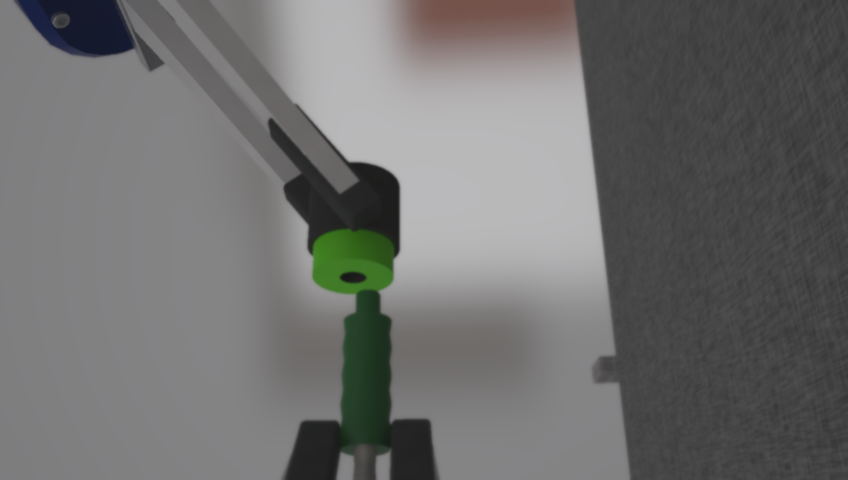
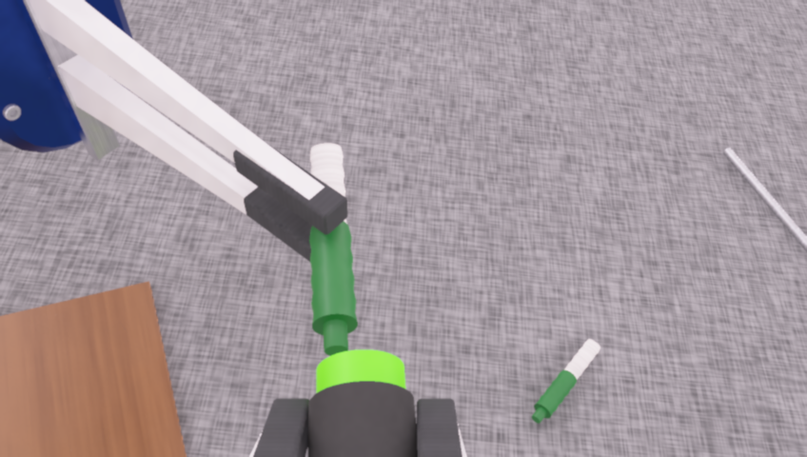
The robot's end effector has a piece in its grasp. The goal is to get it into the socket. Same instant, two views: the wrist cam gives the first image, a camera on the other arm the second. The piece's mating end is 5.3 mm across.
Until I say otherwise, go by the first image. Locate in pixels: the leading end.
(368, 294)

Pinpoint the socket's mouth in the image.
(353, 277)

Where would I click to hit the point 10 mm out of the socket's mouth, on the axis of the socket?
(351, 319)

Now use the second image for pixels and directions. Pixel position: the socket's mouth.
(360, 370)

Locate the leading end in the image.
(336, 351)

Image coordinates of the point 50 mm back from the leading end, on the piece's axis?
(327, 176)

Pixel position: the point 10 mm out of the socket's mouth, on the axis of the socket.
(359, 327)

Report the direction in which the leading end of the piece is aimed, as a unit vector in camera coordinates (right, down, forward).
[0.10, 0.80, -0.59]

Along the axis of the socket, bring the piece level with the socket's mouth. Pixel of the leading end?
(336, 378)

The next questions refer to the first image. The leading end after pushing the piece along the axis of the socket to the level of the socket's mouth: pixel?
(368, 267)

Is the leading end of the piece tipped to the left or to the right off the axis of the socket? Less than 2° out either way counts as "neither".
neither

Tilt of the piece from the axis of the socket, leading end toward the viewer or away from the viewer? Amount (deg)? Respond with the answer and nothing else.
Away, 2°

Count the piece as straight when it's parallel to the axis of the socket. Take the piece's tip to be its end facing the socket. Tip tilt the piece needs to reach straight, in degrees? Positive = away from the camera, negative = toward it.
-2°

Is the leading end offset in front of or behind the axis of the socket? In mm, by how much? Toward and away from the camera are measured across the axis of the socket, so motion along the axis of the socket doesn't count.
In front, 5.3 mm

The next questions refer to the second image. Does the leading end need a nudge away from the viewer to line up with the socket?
No

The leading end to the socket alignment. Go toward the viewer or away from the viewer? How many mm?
Toward, 3.8 mm
